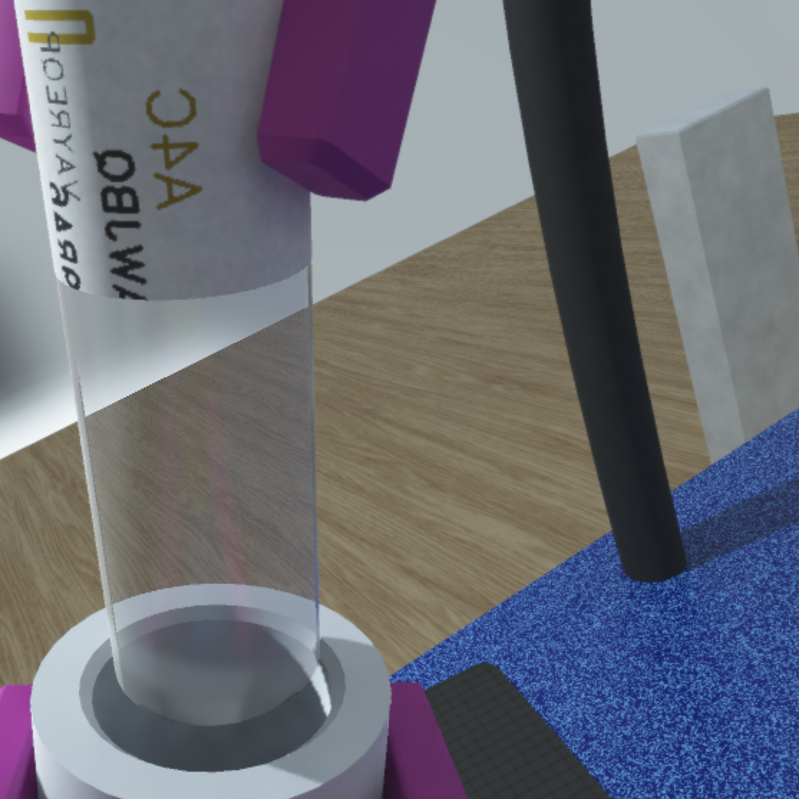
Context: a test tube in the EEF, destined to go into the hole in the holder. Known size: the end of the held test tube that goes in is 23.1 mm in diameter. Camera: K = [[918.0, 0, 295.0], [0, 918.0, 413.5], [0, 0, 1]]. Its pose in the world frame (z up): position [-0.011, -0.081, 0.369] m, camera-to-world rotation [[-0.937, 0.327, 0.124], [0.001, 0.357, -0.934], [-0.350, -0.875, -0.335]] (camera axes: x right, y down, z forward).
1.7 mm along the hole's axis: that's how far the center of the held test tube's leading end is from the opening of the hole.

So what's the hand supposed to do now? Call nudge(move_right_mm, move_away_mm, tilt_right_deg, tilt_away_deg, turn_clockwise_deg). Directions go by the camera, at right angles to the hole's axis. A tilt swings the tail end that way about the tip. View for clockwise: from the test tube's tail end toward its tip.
nudge(-0.5, -1.4, 4, 5, 0)

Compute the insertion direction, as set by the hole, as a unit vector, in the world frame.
[0.38, 0.00, -0.92]

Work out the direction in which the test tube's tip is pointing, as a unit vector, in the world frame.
[0.32, -0.09, -0.94]
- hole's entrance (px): (214, 677)
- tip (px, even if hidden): (218, 656)
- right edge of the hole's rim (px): (332, 674)
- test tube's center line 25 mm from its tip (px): (202, 464)
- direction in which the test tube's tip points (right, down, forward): [0.03, 0.90, 0.44]
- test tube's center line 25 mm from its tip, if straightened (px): (220, 454)
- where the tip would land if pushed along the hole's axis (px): (218, 669)
